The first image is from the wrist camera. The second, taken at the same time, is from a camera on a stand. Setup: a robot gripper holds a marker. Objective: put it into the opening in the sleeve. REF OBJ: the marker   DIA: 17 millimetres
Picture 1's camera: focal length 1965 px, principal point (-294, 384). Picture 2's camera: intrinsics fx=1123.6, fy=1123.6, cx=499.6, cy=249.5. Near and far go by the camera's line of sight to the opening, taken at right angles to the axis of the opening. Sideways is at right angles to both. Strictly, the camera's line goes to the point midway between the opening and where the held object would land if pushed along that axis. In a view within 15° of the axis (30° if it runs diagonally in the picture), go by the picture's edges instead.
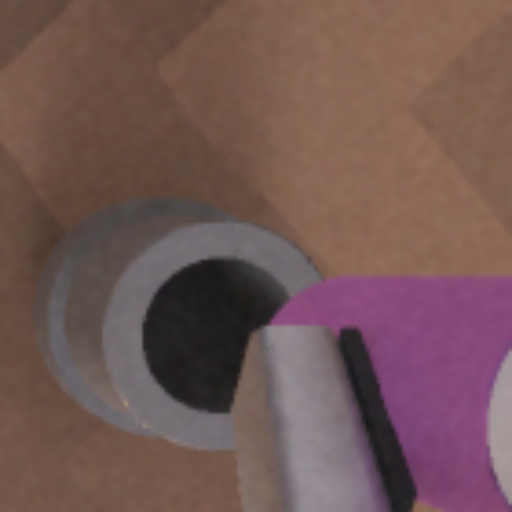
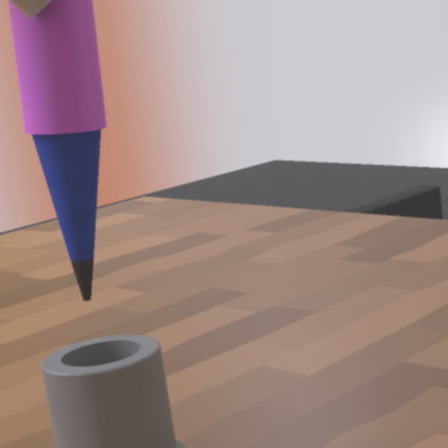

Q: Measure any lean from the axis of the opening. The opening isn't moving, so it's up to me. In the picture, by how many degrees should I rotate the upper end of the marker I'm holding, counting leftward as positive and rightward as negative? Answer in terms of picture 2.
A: 3°
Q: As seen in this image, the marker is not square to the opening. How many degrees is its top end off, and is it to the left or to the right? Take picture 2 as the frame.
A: 3 degrees, to the right
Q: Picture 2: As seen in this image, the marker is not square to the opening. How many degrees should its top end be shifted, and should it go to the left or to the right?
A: 3 degrees, to the left
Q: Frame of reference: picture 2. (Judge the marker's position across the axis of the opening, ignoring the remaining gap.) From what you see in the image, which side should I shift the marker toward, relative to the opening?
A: The right
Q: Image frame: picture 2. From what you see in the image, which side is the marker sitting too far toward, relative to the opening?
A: The left
